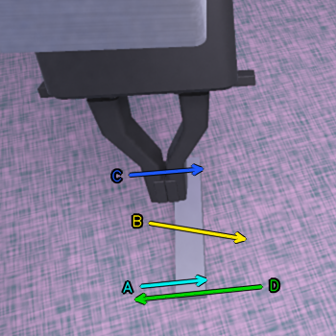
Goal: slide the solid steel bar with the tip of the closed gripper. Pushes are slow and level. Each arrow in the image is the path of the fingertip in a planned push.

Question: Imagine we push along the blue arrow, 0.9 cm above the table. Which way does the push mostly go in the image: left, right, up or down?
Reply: right

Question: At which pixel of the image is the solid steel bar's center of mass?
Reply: [189, 224]

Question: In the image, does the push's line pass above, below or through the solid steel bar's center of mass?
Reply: Above it

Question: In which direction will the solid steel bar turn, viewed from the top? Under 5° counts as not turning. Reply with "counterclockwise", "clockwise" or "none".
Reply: clockwise
